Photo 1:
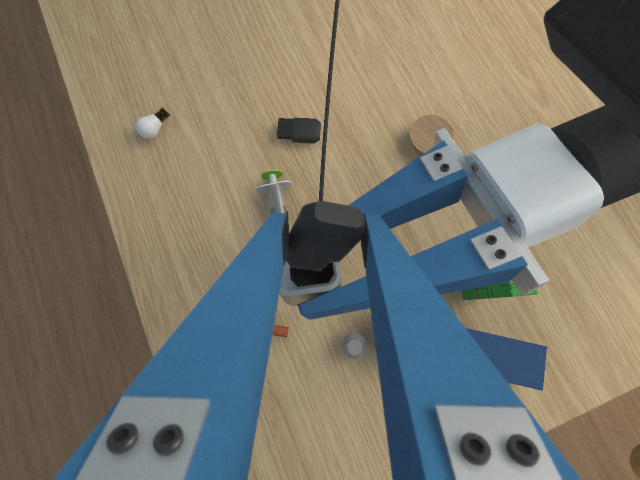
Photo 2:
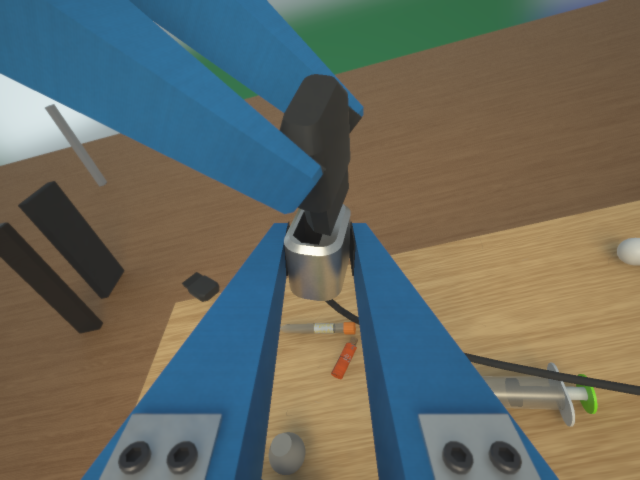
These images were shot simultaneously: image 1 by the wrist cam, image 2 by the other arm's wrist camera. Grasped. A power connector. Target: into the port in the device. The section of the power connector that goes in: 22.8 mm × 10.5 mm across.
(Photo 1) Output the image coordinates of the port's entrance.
(312, 274)

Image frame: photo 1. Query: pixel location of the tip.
(306, 260)

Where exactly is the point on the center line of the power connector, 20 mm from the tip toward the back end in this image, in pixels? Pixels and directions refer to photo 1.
(317, 244)

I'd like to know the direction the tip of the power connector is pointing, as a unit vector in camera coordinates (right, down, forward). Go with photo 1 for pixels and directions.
[-0.30, 0.42, 0.86]

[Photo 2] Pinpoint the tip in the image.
(327, 208)

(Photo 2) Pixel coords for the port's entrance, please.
(311, 224)

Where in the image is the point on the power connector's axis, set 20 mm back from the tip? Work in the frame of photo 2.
(322, 173)

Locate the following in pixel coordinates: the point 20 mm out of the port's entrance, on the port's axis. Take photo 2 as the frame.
(309, 179)

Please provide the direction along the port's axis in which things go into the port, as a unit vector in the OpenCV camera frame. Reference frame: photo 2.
[0.03, 0.78, 0.63]

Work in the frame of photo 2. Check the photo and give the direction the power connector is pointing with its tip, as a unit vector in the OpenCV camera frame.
[0.10, 0.50, 0.86]

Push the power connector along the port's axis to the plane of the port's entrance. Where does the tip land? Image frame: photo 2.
(327, 223)

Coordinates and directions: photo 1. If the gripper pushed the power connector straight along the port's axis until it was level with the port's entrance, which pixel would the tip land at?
(307, 264)

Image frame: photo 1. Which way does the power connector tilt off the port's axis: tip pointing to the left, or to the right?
left

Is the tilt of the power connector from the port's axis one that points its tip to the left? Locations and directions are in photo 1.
yes

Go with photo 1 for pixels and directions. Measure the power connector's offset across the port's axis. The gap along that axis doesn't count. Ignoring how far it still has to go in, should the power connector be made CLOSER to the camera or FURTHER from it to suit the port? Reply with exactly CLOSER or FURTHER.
CLOSER

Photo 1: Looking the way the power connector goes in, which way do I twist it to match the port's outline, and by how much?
Counterclockwise, 8.2°

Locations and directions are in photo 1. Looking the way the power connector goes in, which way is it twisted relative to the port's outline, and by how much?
Clockwise, 8.2°
